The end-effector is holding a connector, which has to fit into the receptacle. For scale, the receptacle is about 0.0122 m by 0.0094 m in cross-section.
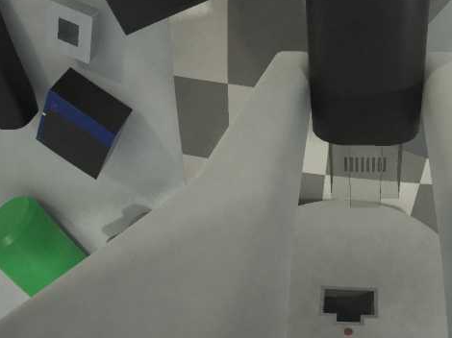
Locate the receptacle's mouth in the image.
(349, 302)
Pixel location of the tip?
(365, 186)
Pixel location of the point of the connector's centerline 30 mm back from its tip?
(367, 36)
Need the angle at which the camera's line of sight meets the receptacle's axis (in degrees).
30.3°
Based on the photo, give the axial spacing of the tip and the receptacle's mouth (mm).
43.5 mm
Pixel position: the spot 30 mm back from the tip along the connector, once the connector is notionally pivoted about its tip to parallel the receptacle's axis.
(379, 36)
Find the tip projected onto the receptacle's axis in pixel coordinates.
(358, 181)
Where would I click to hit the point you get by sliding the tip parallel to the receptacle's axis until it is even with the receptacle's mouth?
(353, 306)
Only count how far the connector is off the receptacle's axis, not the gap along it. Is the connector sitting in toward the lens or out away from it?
in
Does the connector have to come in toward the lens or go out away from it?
out
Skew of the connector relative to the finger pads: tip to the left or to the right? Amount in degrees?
left, 0.6°
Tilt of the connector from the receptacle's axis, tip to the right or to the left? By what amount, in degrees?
right, 3.4°
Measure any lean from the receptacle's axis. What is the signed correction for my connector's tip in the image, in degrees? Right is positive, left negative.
-3.4°
